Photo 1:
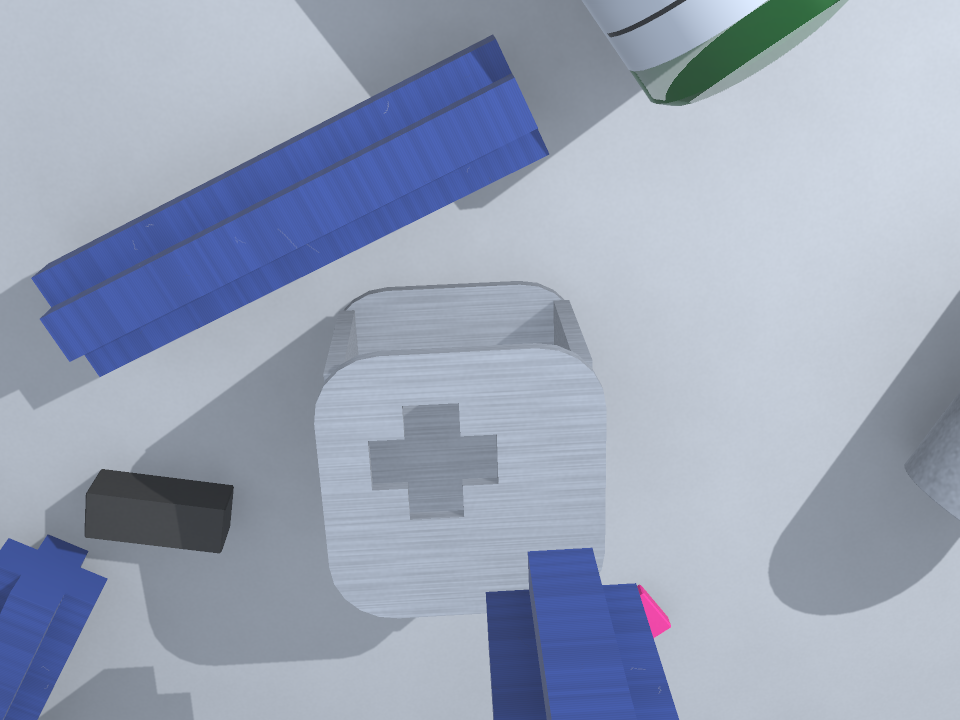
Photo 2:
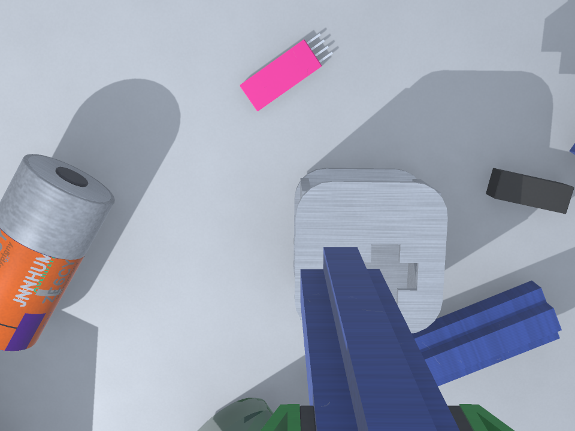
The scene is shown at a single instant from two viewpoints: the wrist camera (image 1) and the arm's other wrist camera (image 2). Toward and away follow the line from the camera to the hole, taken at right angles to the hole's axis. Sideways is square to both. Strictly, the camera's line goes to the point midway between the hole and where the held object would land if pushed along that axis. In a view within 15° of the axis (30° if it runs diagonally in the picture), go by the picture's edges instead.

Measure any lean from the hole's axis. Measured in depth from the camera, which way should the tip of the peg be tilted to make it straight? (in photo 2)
Away from the camera

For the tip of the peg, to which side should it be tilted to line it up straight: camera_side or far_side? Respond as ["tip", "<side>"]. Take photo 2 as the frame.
["tip", "far_side"]

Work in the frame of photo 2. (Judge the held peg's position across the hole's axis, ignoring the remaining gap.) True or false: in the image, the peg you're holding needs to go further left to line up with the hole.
False

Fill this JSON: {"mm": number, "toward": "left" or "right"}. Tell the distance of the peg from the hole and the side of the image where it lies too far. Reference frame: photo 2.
{"mm": 13, "toward": "left"}

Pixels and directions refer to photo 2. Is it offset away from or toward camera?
Toward

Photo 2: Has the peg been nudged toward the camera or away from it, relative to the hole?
Toward it

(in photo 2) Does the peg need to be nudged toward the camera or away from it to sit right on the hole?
Away from it
